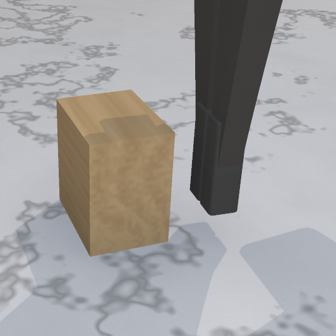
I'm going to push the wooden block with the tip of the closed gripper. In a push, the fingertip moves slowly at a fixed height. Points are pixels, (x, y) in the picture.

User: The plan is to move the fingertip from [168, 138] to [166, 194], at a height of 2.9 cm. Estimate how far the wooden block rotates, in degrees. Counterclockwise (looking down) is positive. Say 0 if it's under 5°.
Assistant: -19
